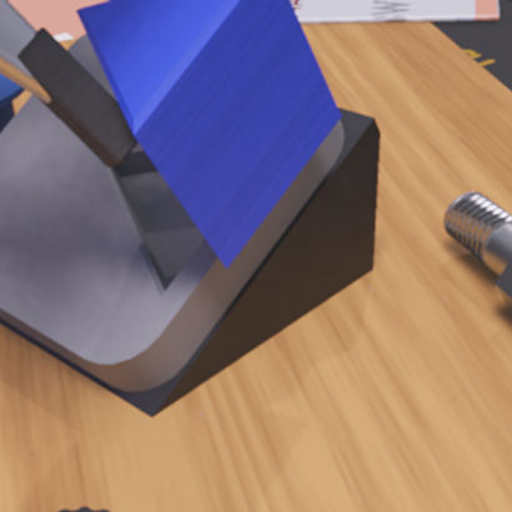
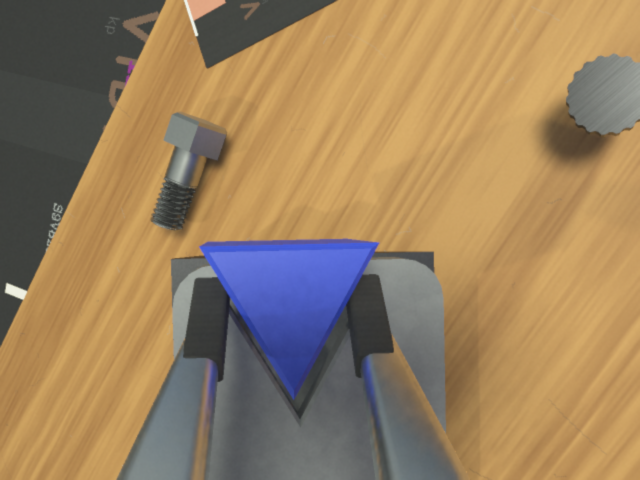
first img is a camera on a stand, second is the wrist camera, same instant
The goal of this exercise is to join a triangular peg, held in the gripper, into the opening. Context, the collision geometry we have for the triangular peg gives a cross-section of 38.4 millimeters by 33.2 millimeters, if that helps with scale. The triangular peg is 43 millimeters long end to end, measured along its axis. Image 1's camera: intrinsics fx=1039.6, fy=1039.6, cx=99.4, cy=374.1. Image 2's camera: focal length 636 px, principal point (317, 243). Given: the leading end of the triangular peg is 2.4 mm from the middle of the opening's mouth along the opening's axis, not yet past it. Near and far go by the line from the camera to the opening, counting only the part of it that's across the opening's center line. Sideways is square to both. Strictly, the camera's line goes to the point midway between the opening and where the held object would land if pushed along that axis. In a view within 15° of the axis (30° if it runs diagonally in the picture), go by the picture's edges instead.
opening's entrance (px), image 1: (182, 186)
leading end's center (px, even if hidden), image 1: (244, 179)
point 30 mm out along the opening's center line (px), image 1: (118, 91)
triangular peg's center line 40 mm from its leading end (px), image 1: (161, 39)
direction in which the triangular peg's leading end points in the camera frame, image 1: [0.46, 0.46, 0.76]
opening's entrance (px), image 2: (298, 330)
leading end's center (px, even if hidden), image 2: (278, 279)
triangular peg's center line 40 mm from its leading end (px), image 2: (291, 295)
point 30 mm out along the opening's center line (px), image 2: (310, 351)
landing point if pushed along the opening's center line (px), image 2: (278, 279)
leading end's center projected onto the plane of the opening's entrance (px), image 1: (249, 186)
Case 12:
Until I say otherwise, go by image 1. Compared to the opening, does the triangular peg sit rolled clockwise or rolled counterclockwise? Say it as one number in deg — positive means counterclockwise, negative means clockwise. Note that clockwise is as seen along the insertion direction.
0
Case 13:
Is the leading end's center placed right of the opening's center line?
yes
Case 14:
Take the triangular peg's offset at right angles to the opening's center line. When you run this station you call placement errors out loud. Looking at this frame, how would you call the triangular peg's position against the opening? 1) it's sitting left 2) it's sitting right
2
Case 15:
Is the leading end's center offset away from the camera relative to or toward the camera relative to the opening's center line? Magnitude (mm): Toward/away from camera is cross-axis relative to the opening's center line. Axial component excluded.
toward, 10.9 mm
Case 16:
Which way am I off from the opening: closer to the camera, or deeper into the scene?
Closer to the camera.
